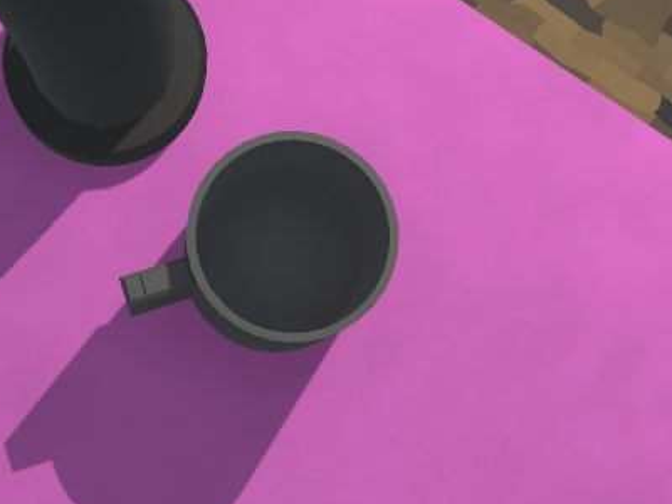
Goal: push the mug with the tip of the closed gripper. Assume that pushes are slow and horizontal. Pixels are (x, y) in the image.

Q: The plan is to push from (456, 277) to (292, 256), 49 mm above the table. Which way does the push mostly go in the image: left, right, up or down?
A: left

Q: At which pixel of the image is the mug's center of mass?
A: (268, 255)

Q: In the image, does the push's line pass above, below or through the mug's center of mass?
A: Through it

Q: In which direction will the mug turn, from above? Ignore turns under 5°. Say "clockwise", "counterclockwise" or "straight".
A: straight
